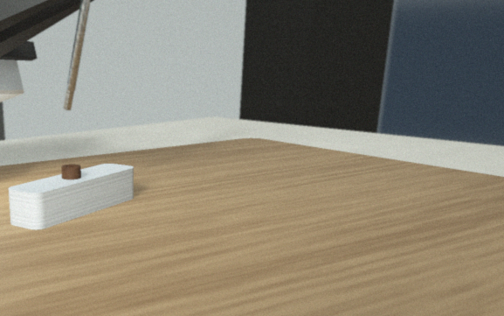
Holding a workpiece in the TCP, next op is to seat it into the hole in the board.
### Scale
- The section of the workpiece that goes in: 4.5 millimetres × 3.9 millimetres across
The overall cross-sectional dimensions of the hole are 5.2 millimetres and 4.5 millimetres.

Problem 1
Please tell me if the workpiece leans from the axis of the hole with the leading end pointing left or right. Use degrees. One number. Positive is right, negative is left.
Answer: -11
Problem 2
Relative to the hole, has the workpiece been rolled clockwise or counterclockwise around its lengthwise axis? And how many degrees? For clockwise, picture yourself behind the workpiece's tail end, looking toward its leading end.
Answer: Can't tell exactly from this view: somewhere between 35 degrees clockwise and 18 degrees counterclockwise. I'd look again from closer, or from another side.
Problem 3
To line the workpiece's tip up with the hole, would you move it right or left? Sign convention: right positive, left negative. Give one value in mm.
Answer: +1.0
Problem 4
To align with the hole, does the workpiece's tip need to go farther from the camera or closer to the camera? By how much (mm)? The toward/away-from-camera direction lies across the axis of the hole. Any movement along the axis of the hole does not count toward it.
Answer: Hard to tell from this view: somewhere between 8.0 mm closer and 5.0 mm farther. A closer look or another angle would help.
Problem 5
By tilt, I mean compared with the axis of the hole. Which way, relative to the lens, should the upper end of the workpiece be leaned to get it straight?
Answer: Away from the lens
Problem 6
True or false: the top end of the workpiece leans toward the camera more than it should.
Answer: True
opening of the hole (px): (71, 165)
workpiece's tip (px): (67, 108)
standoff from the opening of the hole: 29.3 mm
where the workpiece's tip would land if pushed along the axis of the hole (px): (69, 166)
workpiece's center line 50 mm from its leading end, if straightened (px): (63, 2)
